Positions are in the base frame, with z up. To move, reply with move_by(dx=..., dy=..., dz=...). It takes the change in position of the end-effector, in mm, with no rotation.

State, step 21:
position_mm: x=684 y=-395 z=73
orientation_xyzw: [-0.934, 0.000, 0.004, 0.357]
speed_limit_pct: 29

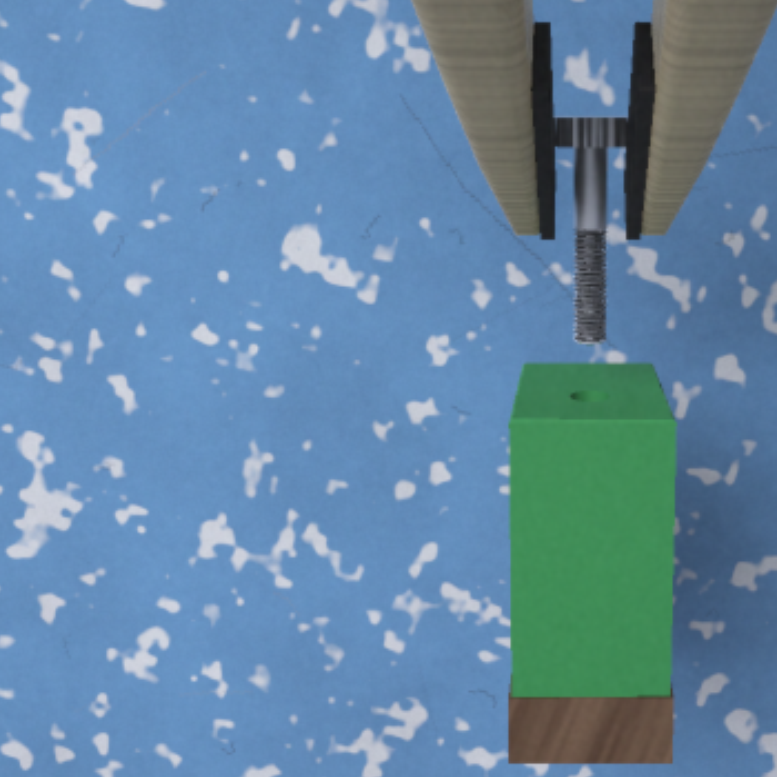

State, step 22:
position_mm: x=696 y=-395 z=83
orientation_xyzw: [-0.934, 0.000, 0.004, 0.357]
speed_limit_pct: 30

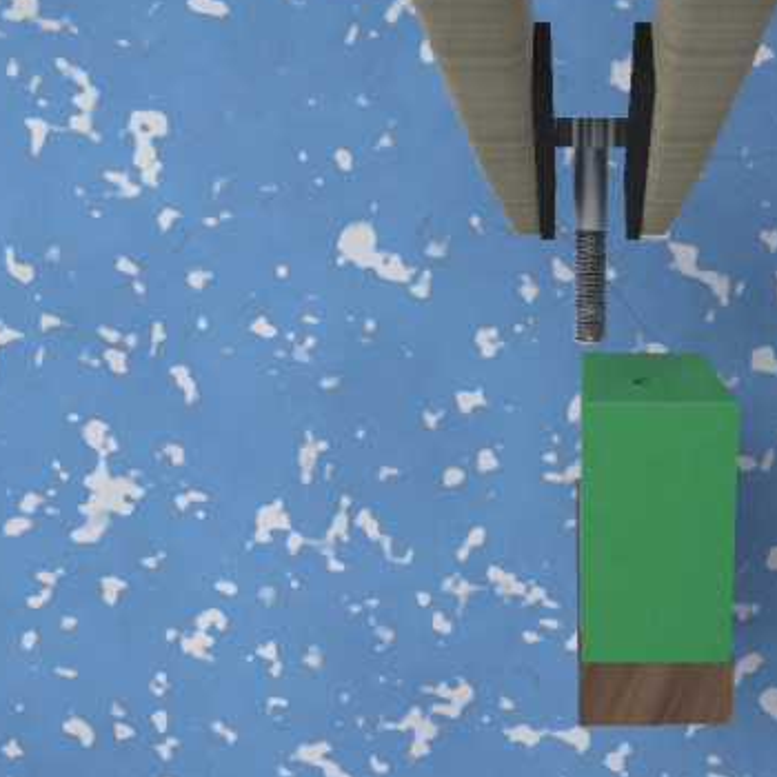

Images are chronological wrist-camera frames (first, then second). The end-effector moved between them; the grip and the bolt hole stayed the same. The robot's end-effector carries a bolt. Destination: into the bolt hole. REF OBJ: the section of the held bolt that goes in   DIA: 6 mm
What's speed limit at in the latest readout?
30%
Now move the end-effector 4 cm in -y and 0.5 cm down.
move_by(dx=0, dy=-40, dz=-5)
